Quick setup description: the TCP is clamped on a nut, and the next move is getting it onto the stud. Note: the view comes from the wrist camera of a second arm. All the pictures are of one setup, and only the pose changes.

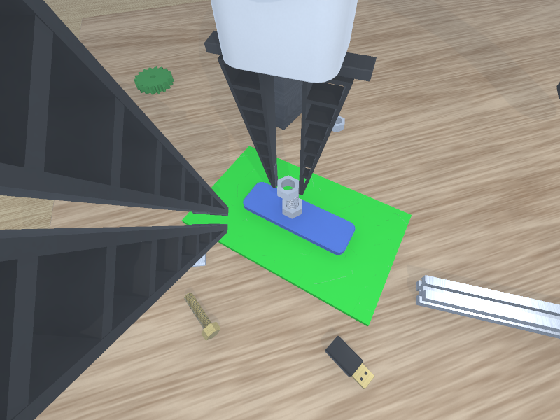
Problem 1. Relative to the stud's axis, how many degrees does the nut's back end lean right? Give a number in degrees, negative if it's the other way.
0.0
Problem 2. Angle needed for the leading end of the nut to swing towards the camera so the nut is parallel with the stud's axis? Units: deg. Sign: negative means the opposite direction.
0.0
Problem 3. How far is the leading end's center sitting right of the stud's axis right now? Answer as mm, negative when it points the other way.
-4.5

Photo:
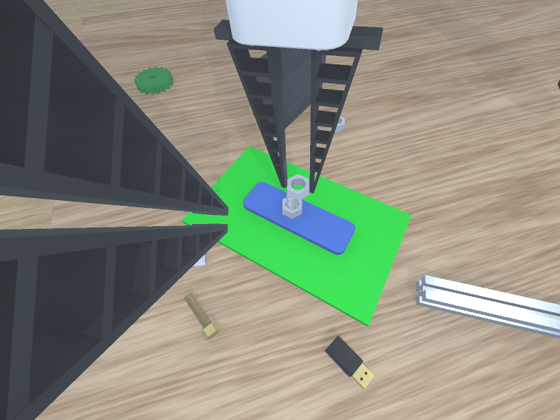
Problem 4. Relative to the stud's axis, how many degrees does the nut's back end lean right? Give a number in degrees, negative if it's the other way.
-3.5
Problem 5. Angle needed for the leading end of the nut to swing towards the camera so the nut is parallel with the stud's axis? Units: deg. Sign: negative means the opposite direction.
2.5
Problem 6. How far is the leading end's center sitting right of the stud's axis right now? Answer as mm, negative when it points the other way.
5.0

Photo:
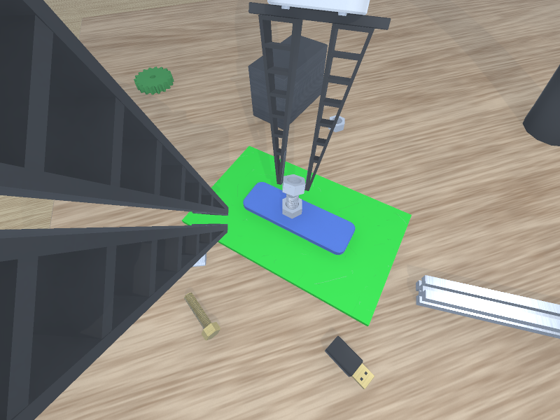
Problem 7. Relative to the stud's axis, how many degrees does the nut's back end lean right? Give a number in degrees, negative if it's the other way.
4.4
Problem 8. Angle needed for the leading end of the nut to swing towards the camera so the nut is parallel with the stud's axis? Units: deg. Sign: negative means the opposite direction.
-21.4
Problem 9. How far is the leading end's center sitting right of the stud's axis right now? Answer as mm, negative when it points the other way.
0.0

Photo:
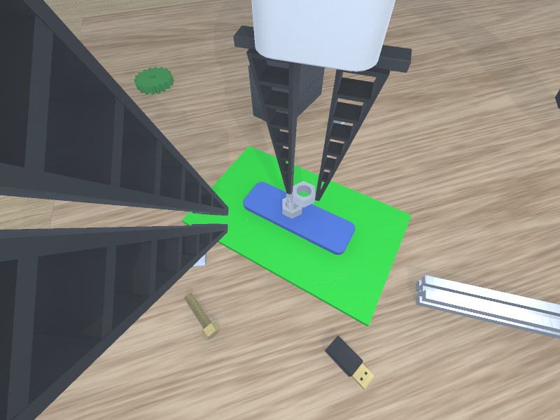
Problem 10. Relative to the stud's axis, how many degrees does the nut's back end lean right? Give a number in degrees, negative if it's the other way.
0.0
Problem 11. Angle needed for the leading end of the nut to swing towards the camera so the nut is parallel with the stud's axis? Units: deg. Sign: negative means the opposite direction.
0.0
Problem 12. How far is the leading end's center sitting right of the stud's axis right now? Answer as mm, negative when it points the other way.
9.9

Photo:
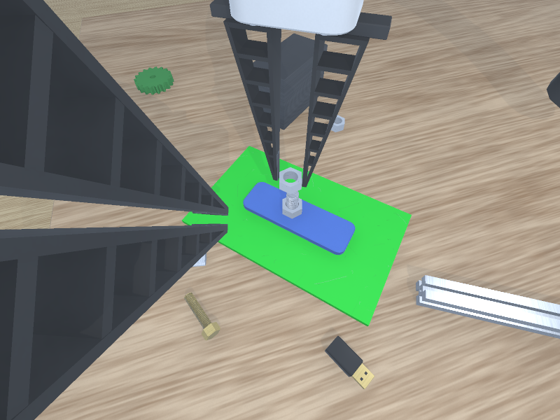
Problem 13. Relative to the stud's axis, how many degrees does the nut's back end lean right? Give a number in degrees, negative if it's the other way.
0.0
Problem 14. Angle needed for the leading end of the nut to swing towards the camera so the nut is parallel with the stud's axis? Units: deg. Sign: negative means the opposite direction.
0.0
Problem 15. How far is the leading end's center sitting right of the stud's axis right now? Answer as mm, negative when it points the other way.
-2.6

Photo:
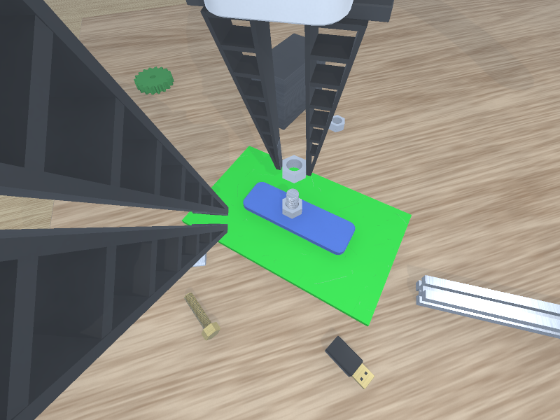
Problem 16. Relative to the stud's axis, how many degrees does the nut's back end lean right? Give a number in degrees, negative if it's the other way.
0.0
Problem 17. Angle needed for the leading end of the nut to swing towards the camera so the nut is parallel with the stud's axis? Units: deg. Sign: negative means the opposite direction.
0.1
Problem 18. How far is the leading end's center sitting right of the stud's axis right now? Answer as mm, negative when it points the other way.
0.0

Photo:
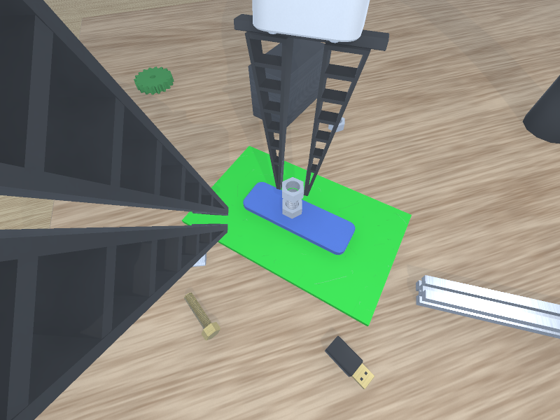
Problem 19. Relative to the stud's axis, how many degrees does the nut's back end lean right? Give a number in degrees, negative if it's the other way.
-0.1
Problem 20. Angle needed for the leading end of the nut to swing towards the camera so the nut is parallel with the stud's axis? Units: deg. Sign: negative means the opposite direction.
-0.2
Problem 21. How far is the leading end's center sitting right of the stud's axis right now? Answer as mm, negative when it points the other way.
-0.2

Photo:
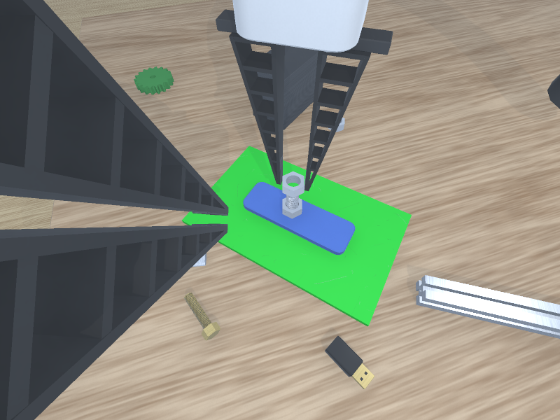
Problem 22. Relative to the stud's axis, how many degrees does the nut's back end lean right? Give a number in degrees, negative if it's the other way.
0.0
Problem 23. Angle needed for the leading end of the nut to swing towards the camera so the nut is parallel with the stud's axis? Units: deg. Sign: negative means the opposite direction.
0.0
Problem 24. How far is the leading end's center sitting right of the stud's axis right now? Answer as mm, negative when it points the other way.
0.0
